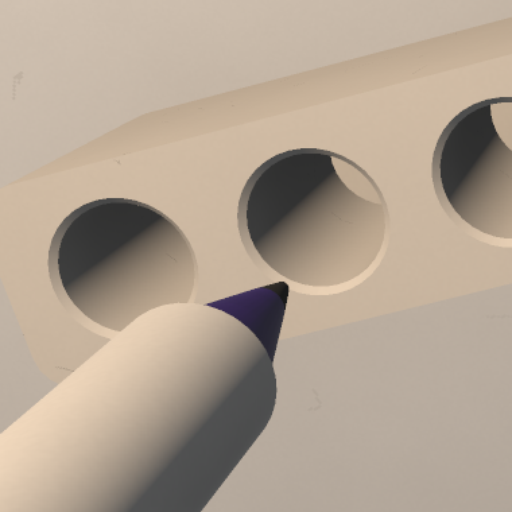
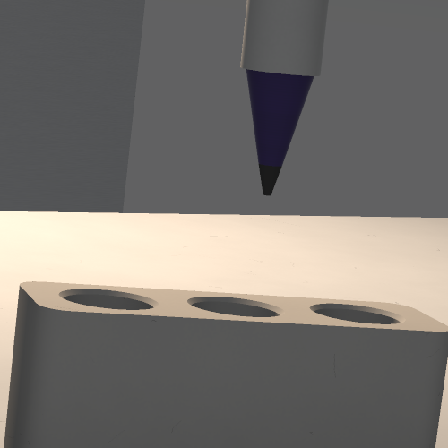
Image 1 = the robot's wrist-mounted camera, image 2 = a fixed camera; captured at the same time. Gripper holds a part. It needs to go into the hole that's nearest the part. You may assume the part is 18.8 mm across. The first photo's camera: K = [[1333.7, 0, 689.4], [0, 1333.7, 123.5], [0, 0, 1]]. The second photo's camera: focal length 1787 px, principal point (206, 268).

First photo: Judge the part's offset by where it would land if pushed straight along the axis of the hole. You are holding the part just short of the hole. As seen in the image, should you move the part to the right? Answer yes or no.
No
